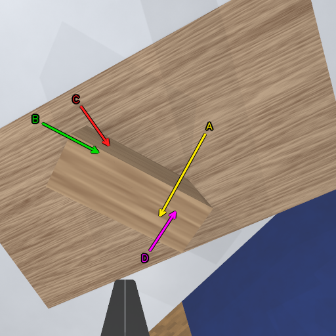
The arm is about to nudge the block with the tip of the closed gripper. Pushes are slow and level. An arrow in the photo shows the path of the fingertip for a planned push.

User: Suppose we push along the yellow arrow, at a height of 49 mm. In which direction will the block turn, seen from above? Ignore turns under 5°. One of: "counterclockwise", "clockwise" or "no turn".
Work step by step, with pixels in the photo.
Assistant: The push goes from (205, 134) to (160, 215).
In the photo, it goes mostly down.
The center of mass is at (129, 182).
The push's line passes right of the center of mass.
Pushing down, right of the center of mass, turns it clockwise.
Answer: clockwise
